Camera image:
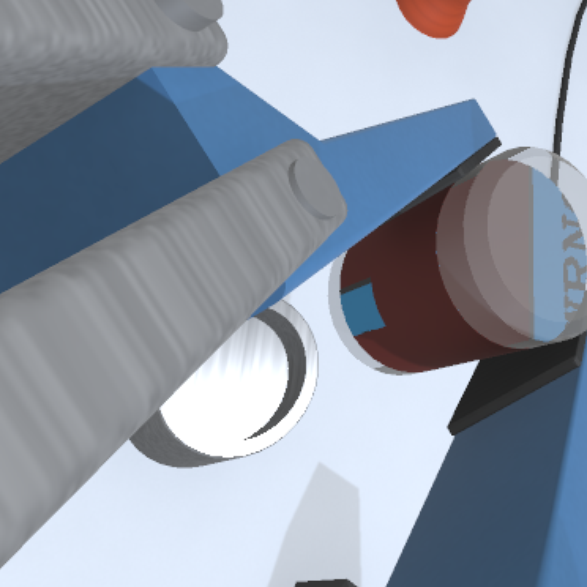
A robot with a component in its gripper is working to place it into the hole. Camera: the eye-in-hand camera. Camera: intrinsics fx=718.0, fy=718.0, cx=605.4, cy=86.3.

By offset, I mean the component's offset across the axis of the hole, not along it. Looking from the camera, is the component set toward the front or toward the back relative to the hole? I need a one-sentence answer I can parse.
It is set toward the front.
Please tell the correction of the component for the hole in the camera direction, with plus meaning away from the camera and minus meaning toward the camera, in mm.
+11.9 mm
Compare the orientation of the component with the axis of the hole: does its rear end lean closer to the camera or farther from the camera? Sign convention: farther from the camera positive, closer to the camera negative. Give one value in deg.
-3
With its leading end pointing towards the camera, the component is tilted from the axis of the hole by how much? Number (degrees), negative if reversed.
-3
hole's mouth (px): [243, 370]
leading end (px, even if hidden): [398, 293]
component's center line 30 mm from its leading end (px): [511, 251]
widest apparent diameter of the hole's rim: 144 px
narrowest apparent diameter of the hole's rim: 127 px
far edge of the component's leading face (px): [450, 272]
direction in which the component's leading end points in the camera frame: [-0.69, 0.37, 0.62]
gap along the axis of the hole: 90.1 mm
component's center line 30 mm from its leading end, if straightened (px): [516, 243]
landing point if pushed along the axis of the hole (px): [189, 379]
